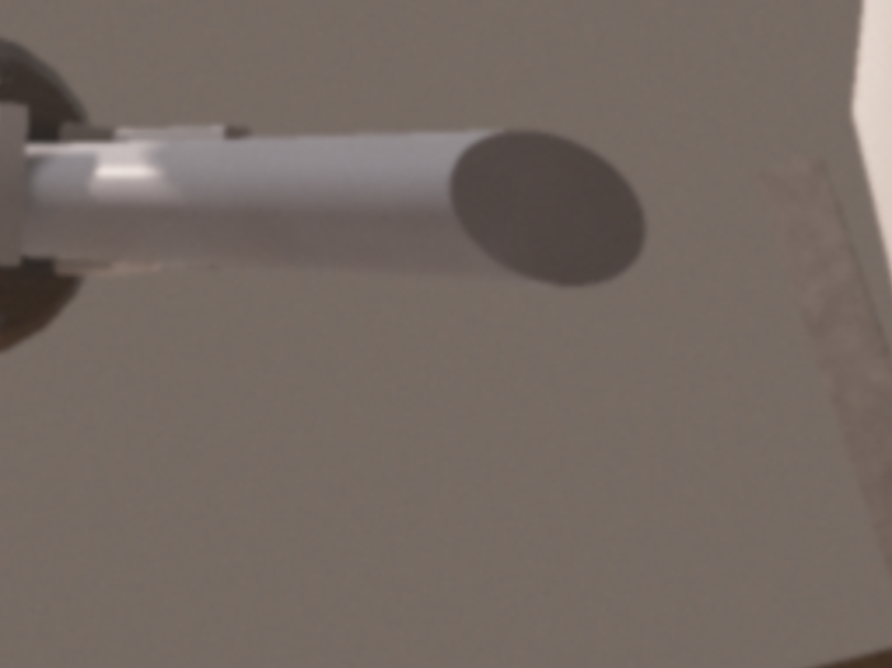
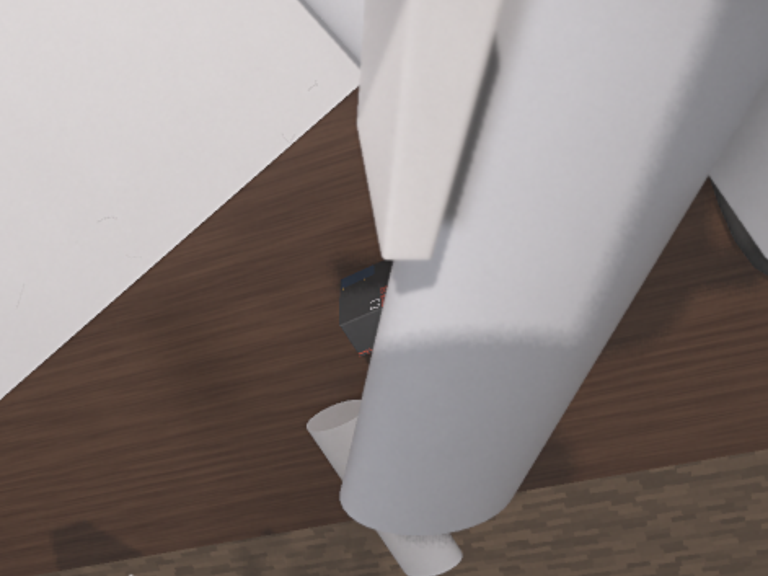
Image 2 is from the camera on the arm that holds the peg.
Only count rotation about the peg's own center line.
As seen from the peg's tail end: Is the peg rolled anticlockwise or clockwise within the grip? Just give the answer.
anticlockwise
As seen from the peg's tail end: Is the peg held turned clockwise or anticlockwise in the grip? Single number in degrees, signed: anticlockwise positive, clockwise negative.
8
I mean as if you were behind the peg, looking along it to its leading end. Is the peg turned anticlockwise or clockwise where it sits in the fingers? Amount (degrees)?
anticlockwise, 8°
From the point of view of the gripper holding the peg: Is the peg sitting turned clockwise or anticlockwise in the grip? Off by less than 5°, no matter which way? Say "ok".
anticlockwise
